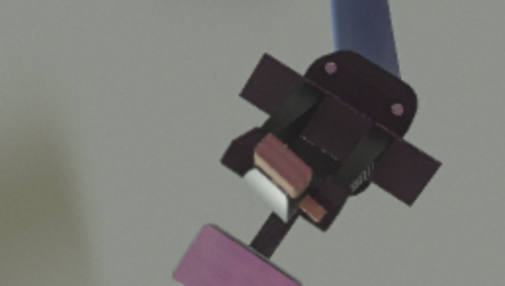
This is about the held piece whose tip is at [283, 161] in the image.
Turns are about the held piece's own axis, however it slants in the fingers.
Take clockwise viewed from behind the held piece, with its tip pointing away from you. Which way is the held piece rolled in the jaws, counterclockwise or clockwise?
Counterclockwise
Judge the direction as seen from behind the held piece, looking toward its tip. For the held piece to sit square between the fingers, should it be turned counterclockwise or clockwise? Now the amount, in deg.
8.9° clockwise
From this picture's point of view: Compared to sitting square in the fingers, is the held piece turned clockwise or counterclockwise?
Clockwise
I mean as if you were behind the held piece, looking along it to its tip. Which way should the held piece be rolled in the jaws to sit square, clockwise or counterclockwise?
Clockwise
